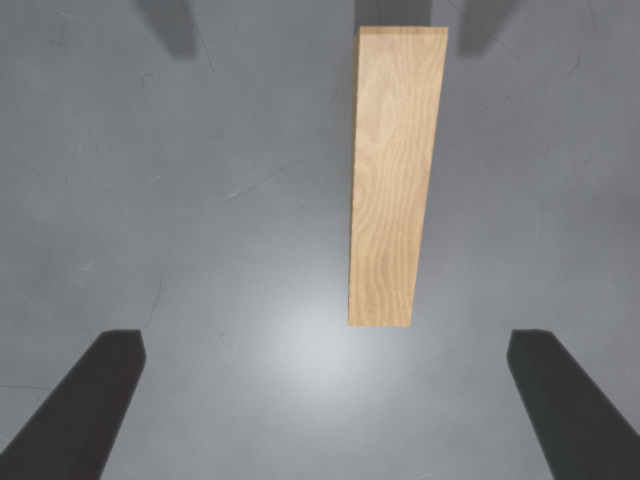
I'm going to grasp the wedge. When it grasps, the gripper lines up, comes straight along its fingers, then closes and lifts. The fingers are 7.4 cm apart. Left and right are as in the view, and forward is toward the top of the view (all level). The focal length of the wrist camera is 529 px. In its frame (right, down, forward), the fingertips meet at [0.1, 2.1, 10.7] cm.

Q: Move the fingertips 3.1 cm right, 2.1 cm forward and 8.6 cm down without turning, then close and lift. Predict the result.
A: It's held firmly, and lifts cleanly.

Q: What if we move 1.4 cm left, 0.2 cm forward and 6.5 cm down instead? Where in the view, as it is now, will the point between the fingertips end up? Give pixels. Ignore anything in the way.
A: [281, 242]

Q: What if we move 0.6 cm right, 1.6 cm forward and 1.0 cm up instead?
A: [358, 285]
